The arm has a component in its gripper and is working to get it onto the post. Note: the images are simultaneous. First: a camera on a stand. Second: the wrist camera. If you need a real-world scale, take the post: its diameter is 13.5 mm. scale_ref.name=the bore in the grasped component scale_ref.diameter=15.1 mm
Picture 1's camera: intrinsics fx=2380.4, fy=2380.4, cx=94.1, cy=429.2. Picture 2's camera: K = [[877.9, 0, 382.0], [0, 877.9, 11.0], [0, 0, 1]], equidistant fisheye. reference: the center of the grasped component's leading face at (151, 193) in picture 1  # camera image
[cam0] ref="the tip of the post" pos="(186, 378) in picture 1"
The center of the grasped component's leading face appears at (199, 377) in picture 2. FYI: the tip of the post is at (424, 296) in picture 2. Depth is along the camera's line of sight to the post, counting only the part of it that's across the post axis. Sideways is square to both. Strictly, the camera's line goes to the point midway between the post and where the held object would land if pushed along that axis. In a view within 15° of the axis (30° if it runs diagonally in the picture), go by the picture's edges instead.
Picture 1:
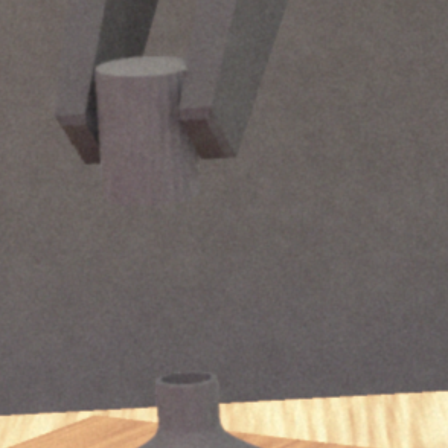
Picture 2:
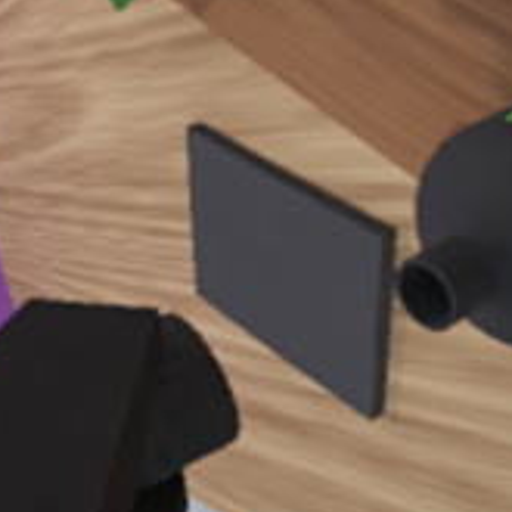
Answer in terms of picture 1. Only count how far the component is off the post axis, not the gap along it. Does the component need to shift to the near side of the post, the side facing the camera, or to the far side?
far
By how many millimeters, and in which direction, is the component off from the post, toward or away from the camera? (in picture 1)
4.0 mm toward the camera
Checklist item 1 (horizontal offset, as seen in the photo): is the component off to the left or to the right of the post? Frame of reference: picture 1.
Left
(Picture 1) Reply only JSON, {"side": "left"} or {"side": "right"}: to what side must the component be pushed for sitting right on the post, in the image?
{"side": "right"}
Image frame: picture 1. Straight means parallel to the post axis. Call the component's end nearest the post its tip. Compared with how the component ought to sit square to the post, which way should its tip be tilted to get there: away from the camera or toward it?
Toward it
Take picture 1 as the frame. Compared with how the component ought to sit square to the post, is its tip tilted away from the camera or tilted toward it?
Away from the camera
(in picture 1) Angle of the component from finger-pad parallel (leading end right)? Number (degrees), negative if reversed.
-4
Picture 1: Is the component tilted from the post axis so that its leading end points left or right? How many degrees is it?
Left, 1°
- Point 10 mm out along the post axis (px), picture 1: (183, 332)
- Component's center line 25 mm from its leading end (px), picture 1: (144, 74)
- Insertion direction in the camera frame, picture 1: [0.07, 0.97, 0.24]
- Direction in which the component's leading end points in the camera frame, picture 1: [0.06, 0.94, 0.34]
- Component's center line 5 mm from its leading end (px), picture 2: (168, 392)
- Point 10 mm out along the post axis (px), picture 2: (382, 322)
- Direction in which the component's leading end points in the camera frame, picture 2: [0.74, -0.22, 0.63]
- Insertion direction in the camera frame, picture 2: [0.69, -0.19, 0.70]
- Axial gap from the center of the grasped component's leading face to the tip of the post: 40.5 mm
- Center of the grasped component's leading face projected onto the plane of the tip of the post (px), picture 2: (399, 269)
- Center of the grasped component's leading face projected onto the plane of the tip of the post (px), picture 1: (164, 383)
